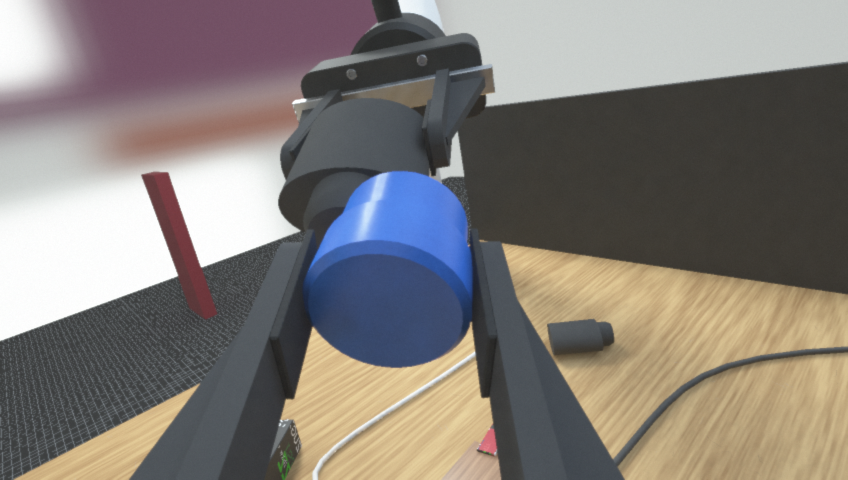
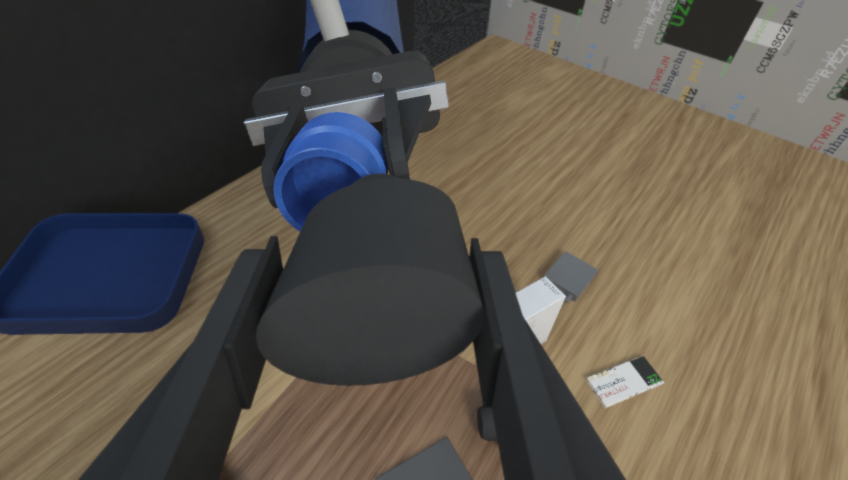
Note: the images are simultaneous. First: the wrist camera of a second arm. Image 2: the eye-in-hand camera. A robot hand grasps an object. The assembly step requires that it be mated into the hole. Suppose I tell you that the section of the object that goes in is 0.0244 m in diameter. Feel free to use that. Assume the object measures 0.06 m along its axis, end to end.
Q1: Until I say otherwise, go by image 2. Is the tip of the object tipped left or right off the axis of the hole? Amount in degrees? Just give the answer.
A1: 1 degree left
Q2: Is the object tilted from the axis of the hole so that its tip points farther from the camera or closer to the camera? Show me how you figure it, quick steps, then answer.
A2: If it were straight, the object would be seen about 28° from end-on
It's seen about 23° from end-on
Its rear end leans 28 - 23 = 5° closer to the camera, so its tip points farther from the camera
Final answer: Farther
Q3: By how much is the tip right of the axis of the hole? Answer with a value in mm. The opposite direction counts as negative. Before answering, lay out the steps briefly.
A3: Tip at x=381, y=207, hole at x=325, y=197
Gap along the axis ≈ 1.1 mm
Pushed straight in, it lands at x=382, y=205
Its miss has a component of 56.5 px right
Scale that way ≈ 3.31 px/mm
Offset = 56.5 / 3.31 = 17.1 mm
Final answer: 17.1
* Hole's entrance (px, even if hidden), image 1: x=405, y=226
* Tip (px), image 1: x=345, y=237
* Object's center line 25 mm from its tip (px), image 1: x=358, y=186
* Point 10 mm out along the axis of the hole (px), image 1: x=410, y=206
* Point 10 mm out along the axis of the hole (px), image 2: x=318, y=213
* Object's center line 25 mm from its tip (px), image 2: x=378, y=244
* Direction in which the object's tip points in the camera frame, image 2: [-0.04, -0.45, 0.89]
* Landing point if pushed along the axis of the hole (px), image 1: x=344, y=239
